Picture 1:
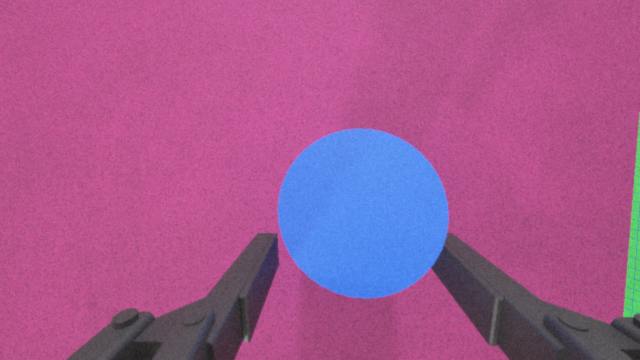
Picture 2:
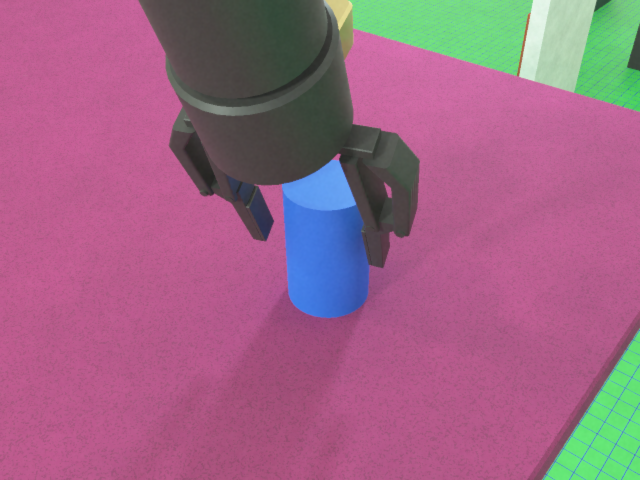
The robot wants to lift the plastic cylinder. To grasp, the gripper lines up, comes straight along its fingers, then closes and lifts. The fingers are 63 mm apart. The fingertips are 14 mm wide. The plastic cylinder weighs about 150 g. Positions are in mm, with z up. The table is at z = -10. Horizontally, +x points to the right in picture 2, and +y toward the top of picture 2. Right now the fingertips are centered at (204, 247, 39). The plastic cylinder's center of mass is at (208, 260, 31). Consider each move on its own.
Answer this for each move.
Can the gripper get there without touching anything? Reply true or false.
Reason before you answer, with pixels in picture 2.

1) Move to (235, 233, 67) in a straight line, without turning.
Path of the gripper's tip: (320, 242) to (377, 217)
Height above the table: 49 mm to 77 mm
After 10 mm, a finger hits the plastic cylinder at (285, 215).
Answer: false

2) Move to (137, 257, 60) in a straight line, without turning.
Path of the gripper's tip: (320, 242) to (204, 204)
Height above the table: 49 mm to 70 mm
After 9 mm, a finger hits the plastic cylinder at (361, 238).
Answer: false

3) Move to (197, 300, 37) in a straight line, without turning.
Path of the gripper's tip: (320, 242) to (309, 194)
Height above the table: 49 mm to 47 mm
After 13 mm, a finger hits the plastic cylinder at (369, 222).
Answer: false
